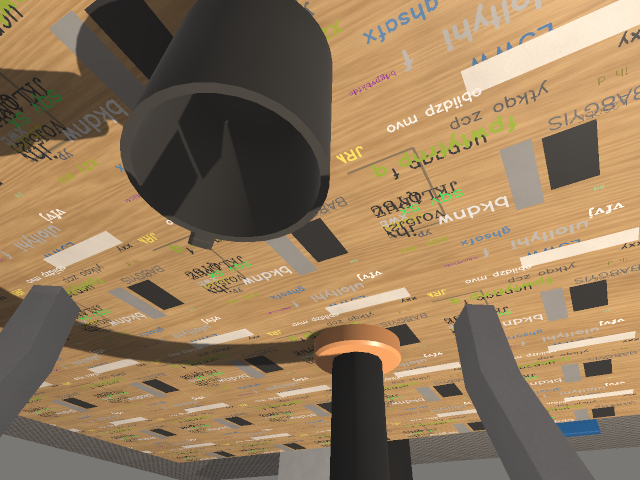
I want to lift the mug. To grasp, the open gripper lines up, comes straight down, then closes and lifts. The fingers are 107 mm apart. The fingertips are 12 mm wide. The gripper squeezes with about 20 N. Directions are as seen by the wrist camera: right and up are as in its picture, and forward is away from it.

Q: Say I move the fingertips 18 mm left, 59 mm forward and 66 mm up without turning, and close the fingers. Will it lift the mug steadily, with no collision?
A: Yes
